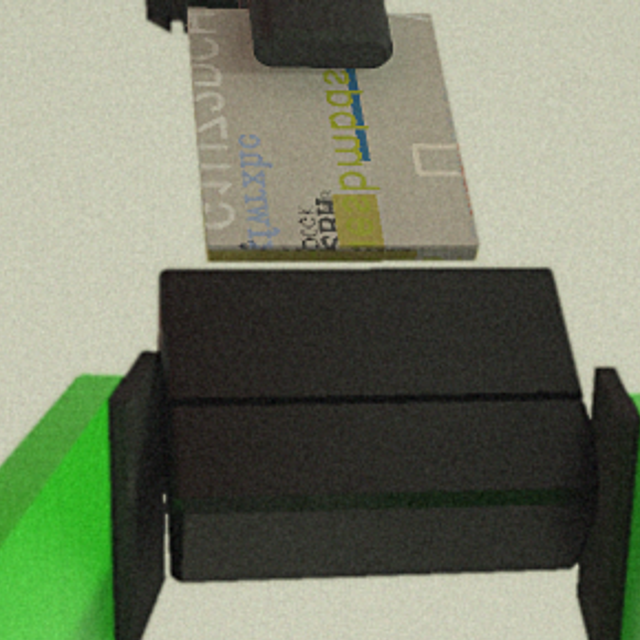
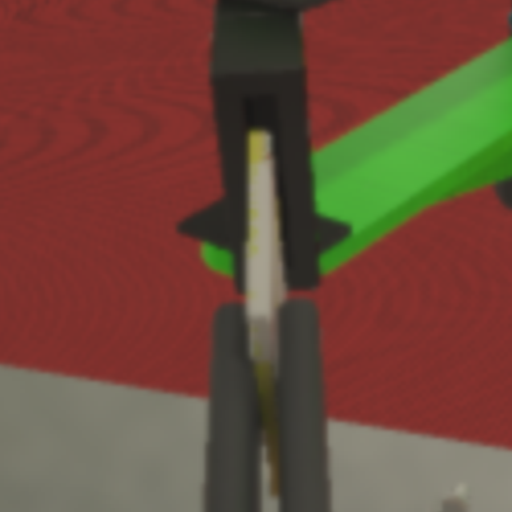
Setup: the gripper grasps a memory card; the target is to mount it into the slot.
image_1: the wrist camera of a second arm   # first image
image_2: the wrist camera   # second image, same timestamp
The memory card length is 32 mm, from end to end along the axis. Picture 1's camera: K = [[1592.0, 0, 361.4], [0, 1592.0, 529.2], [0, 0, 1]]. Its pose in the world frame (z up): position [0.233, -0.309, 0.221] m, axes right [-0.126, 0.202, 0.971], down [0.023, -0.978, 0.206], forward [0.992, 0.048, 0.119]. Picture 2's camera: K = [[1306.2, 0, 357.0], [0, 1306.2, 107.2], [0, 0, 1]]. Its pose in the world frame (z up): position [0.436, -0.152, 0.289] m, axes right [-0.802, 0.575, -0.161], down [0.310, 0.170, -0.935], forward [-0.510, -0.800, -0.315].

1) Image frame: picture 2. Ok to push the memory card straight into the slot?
Yes. It's lined up and straight, so push it straight in.
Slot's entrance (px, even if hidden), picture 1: [352, 310]
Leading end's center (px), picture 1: [344, 255]
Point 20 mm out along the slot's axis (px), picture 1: [328, 147]
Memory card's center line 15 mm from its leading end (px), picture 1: [327, 137]
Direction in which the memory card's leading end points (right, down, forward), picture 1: [0.11, 0.82, -0.55]
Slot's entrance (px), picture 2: [268, 188]
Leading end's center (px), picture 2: [268, 218]
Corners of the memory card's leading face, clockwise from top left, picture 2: [250, 132], [268, 131], [285, 298], [267, 299]
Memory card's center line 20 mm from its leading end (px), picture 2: [269, 330]
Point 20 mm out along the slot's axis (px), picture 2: [269, 291]
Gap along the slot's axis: 6 mm
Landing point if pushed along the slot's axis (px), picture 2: [268, 188]
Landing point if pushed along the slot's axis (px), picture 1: [352, 310]
